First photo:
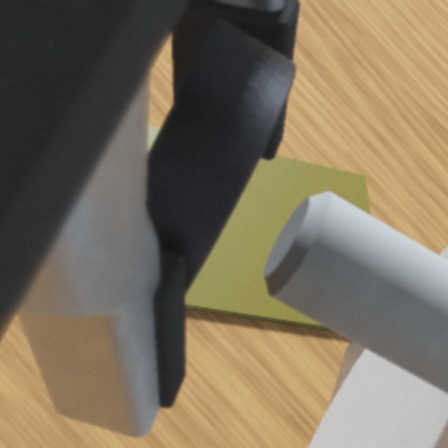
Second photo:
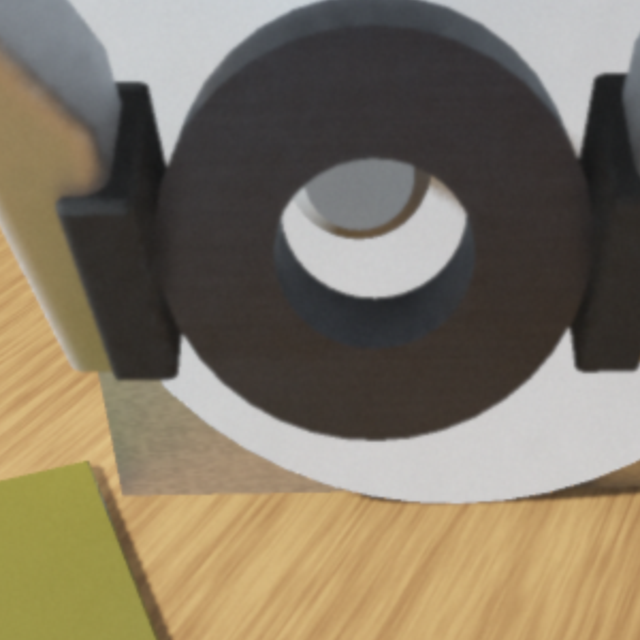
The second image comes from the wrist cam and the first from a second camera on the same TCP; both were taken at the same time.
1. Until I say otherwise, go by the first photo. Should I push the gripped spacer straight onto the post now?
No. Move the gripped spacer 1.1 mm up in the image and 1.1 mm farther from the camera. Then push it straight on.
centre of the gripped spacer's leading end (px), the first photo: (217, 208)
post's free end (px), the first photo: (286, 237)
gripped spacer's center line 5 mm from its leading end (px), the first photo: (182, 189)
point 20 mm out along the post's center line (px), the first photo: (148, 159)
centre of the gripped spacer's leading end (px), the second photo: (373, 211)
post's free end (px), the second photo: (358, 176)
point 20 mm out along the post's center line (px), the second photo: (357, 259)
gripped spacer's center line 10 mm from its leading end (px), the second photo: (374, 257)
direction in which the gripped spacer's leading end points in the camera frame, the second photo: [-0.01, -0.63, 0.77]
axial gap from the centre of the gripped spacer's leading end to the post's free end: 9.6 mm
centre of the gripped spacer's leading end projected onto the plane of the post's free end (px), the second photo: (373, 175)
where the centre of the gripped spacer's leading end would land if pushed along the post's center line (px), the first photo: (283, 245)
